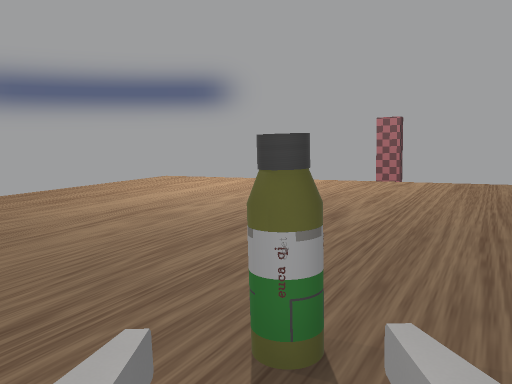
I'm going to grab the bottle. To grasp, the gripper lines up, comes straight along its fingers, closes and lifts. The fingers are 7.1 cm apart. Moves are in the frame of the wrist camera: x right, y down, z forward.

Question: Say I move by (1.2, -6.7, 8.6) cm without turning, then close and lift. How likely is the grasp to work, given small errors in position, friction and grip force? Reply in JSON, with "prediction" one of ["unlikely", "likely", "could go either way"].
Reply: {"prediction": "likely"}
